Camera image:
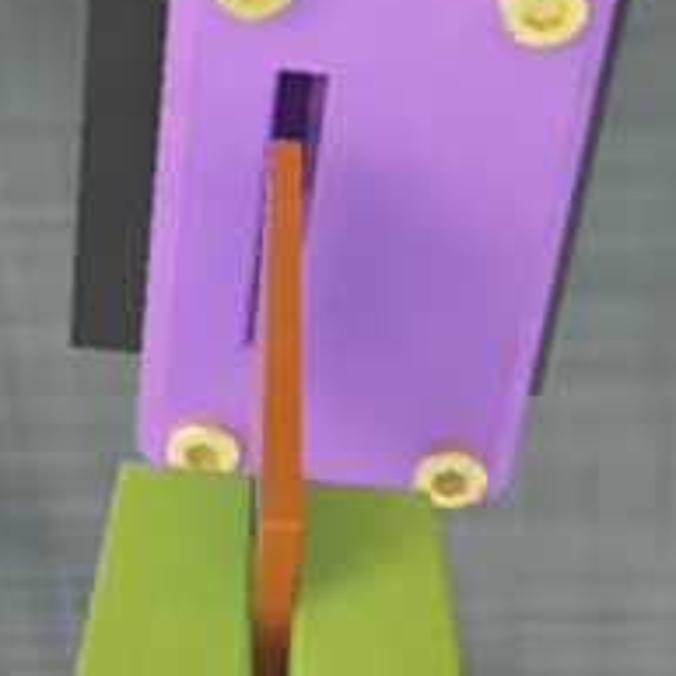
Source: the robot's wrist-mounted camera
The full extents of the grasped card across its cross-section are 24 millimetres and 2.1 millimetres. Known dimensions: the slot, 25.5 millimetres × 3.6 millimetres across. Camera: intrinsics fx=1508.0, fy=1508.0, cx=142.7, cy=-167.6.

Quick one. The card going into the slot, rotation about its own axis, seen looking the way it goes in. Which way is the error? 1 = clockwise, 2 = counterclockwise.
2

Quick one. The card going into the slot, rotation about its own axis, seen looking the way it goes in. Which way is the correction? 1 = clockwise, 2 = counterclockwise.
1

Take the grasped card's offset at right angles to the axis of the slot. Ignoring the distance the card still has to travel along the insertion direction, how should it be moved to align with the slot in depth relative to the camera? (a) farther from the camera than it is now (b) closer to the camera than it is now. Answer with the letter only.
b

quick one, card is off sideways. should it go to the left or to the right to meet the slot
to the right

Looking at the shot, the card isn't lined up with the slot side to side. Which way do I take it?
Right

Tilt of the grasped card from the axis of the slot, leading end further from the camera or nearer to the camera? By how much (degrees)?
0.4° nearer

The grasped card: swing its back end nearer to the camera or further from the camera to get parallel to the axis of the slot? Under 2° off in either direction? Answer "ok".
ok

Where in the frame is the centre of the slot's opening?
x=286, y=220

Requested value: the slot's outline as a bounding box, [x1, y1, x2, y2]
[246, 73, 330, 354]

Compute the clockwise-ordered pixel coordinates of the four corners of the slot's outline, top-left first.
x=278, y=73, x=330, y=78, x=292, y=354, x=246, y=349

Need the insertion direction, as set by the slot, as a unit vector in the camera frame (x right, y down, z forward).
[0.08, -0.41, 0.91]

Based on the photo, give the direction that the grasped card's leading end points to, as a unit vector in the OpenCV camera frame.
[0.09, -0.42, 0.90]

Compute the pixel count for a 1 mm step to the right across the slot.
13.6

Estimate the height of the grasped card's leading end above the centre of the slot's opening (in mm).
3

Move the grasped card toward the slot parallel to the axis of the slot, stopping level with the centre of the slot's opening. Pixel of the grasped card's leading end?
x=274, y=244

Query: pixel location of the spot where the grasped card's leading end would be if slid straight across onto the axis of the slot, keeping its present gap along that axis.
x=286, y=250

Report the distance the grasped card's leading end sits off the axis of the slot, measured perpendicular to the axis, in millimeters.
2

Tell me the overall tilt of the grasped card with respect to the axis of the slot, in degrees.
0.8
